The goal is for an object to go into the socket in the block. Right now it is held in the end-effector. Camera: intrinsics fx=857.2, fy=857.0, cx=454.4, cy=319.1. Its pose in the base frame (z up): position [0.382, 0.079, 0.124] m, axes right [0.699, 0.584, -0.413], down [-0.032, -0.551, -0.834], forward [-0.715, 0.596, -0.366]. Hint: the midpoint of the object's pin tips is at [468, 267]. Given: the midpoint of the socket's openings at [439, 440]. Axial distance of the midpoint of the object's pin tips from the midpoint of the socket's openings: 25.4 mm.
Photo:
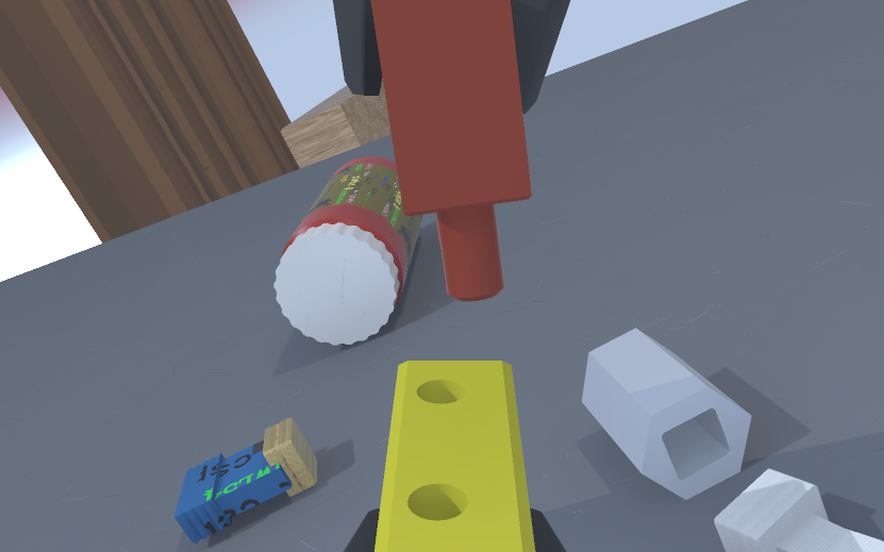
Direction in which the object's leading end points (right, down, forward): [0.13, 0.95, 0.28]
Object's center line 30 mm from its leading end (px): [435, 17]
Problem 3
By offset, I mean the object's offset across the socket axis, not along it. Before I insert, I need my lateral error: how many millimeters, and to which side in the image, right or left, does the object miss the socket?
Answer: 4 mm, right
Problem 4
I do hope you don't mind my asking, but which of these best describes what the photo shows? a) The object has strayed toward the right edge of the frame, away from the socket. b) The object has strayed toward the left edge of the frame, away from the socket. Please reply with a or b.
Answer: a
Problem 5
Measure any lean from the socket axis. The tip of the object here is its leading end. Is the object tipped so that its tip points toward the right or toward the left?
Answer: Its tip points toward the right.
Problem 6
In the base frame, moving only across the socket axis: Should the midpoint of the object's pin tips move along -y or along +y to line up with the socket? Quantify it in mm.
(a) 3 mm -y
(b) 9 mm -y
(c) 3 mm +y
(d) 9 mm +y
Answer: a
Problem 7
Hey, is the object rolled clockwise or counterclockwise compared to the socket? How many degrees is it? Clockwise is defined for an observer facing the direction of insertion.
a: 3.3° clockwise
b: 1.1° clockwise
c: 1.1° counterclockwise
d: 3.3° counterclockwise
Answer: d
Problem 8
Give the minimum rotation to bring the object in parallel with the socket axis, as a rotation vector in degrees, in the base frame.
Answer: [1, 11, -3]
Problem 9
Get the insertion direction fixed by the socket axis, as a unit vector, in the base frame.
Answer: [-0.33, -0.25, -0.91]
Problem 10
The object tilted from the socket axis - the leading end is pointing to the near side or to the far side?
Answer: Near side
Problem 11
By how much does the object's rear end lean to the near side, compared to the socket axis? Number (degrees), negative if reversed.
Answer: -8.1
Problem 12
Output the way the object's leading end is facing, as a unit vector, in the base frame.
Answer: [-0.14, -0.28, -0.95]
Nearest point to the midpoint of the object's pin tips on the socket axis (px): [438, 268]
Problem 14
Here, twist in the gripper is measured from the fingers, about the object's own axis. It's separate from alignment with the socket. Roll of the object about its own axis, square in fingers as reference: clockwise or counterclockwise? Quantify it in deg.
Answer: Counterclockwise, 27.0°
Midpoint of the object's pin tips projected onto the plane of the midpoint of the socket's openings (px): [467, 439]
